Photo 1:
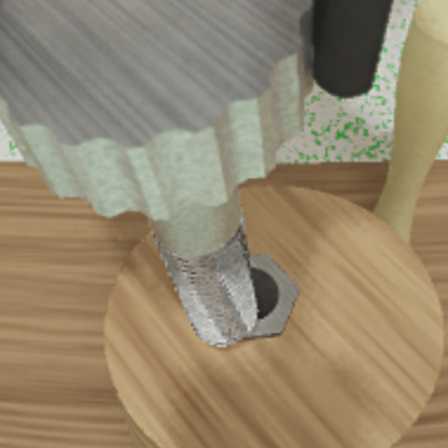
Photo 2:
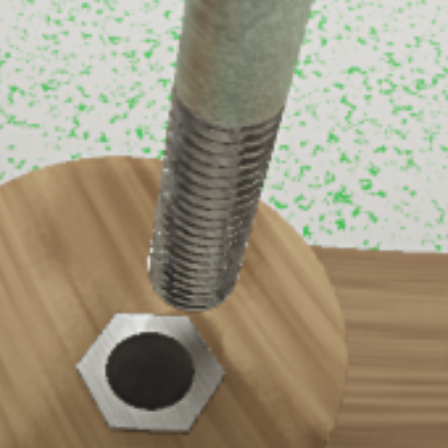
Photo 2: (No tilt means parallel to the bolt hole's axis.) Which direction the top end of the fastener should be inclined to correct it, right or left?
It should be inclined to the left.
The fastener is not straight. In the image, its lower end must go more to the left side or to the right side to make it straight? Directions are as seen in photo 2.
right
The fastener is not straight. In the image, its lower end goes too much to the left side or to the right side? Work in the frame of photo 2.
left
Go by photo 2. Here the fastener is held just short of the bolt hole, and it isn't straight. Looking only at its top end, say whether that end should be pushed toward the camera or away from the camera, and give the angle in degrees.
Toward the camera, 6°
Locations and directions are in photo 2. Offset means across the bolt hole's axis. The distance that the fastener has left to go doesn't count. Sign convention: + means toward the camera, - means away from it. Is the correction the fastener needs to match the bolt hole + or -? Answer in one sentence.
The correction is +.
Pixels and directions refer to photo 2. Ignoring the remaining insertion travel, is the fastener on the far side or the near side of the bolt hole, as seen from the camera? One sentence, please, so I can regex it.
It is on the far side.
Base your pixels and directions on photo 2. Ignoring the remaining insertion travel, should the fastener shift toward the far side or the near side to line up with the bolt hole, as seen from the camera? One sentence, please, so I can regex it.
It should shift toward the near side.
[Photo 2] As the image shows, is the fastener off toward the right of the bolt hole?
Yes
